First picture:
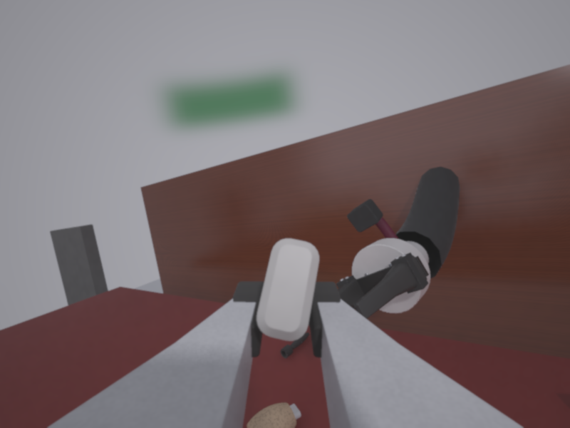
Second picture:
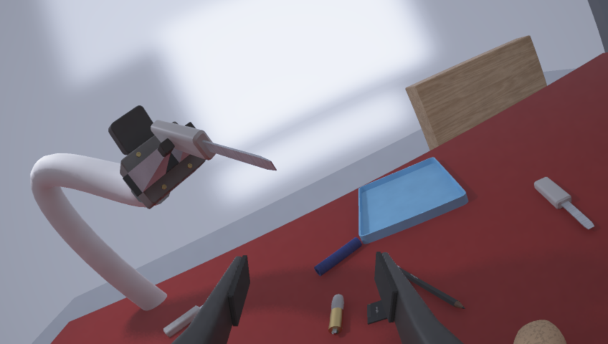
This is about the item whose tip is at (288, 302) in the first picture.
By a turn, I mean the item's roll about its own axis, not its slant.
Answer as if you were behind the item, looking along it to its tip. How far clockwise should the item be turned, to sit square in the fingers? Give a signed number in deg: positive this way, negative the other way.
-11.8
